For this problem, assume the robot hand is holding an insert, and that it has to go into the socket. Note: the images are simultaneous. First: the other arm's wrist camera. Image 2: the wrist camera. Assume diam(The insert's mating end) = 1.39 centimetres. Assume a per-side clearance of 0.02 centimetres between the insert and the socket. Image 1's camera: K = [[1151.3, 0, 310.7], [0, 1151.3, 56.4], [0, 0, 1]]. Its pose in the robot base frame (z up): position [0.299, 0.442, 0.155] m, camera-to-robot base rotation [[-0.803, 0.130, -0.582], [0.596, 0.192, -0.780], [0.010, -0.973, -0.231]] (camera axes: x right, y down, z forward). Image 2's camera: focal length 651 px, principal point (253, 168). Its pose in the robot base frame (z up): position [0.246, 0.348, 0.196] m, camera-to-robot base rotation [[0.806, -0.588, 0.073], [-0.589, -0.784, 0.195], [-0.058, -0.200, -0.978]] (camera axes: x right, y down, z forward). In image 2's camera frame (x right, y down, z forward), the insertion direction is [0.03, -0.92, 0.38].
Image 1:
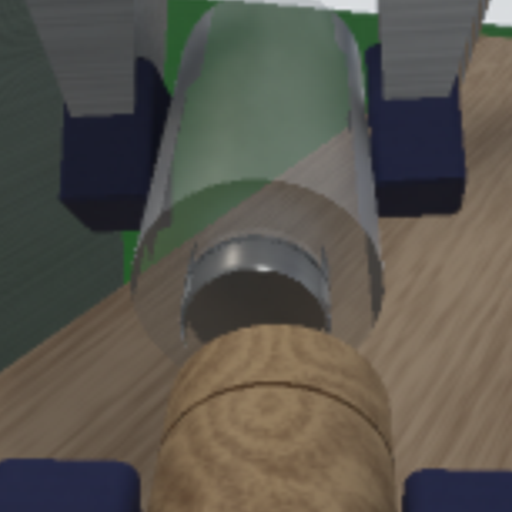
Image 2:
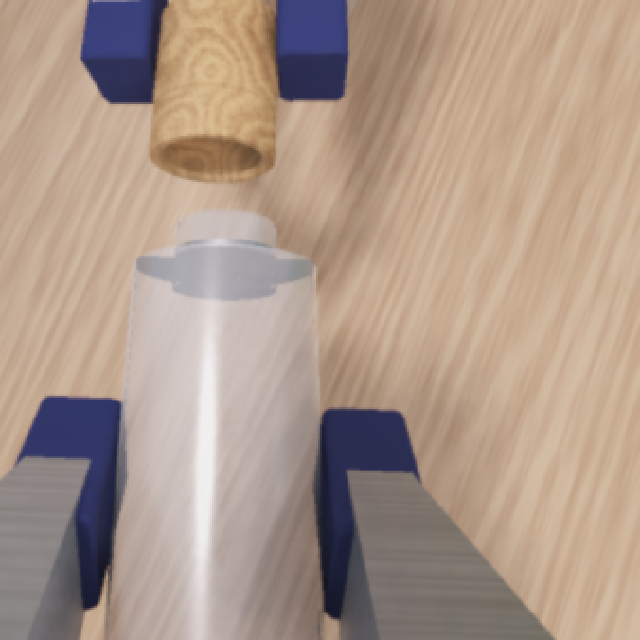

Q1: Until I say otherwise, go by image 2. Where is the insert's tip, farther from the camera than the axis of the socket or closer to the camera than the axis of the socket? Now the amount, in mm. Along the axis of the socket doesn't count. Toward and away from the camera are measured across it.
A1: Closer, 1 mm

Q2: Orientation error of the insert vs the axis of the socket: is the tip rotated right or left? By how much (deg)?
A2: Left, 1 degree

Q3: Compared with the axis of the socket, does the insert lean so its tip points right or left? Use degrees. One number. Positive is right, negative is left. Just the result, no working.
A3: -1

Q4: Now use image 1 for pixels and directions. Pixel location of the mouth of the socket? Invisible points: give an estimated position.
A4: (279, 412)

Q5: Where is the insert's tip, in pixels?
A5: (255, 329)

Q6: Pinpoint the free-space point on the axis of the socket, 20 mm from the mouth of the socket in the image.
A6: (288, 272)

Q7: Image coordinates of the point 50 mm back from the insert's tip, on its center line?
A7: (270, 89)

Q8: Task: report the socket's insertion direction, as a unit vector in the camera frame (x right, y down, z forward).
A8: [-0.02, 0.41, -0.91]

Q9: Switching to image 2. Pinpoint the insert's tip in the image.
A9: (226, 224)

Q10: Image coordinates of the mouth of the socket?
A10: (212, 161)

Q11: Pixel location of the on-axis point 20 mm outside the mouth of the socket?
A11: (203, 298)

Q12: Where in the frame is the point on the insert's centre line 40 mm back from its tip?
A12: (216, 557)

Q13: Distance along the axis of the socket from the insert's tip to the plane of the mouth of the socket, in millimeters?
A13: 10 mm

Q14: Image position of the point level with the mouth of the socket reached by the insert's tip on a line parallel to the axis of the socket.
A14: (229, 158)

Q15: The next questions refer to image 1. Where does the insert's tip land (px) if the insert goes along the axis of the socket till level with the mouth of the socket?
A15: (247, 403)
